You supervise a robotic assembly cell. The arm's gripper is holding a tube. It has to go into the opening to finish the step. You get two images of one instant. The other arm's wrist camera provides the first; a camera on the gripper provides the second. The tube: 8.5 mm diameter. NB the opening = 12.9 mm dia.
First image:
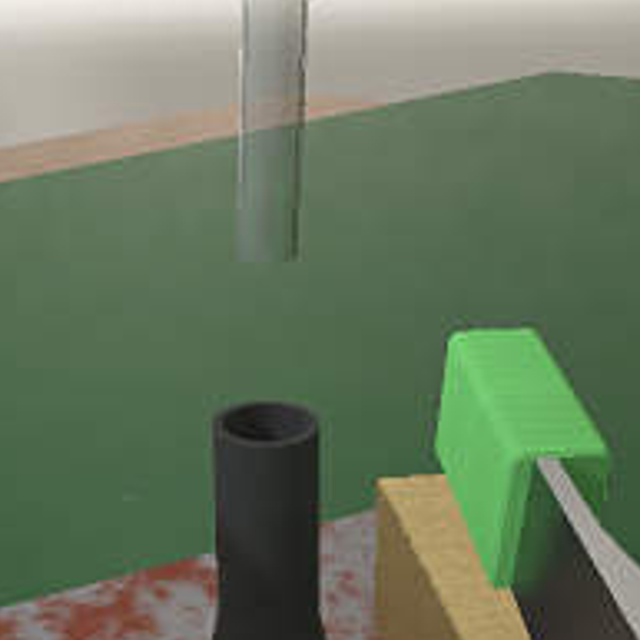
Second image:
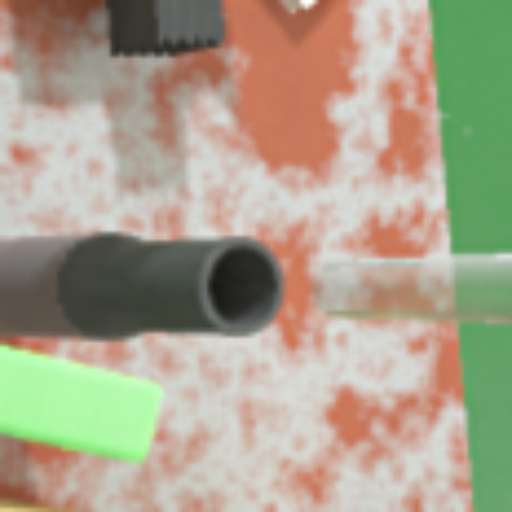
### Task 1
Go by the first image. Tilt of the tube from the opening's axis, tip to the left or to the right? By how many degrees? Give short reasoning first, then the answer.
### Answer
Tip at (266,252)
30 mm back along its center line: (274,40)
If it were straight, that would be at (263,36)
The difference has a component of 10.8 px to the right
At about 7.69 px/mm, that's 10.8 / 7.69 = 1.4 mm
Its back end leans asin(1.4 / 30) = 3° that way, so its tip points to the left
=> Left, 3 degrees
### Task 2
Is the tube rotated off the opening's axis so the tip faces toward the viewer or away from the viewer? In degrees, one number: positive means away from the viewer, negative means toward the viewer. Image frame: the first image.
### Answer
7
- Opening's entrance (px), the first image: (265,422)
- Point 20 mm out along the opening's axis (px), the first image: (262,294)
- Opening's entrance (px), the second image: (243,286)
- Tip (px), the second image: (336,288)
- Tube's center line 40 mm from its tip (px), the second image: (488,288)
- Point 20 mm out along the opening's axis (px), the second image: (315,286)
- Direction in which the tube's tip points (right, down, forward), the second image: [-0.47, 0.00, 0.88]
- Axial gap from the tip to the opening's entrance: 26.4 mm
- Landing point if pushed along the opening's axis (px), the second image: (238,289)
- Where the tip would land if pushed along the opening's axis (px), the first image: (269,424)
